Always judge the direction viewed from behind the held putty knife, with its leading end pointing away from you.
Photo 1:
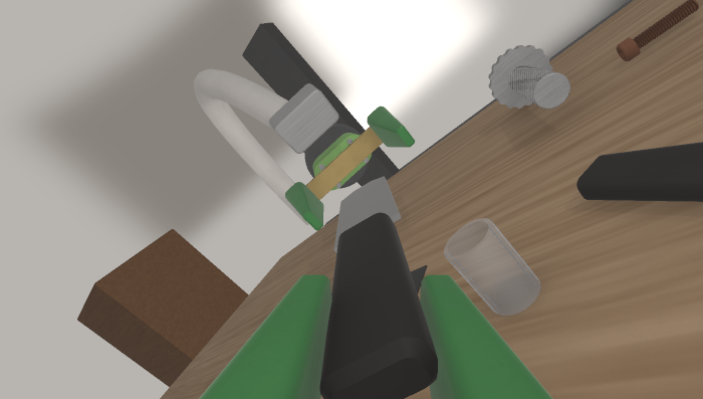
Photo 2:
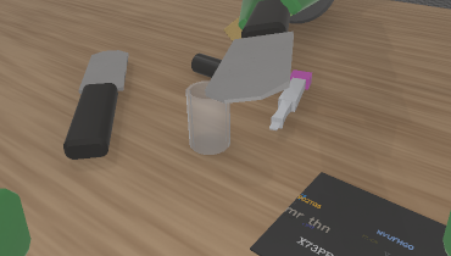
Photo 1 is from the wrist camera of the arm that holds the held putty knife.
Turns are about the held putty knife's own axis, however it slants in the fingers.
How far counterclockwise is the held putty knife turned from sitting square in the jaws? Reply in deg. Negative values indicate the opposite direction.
30.3
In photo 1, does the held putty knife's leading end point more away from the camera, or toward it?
Away
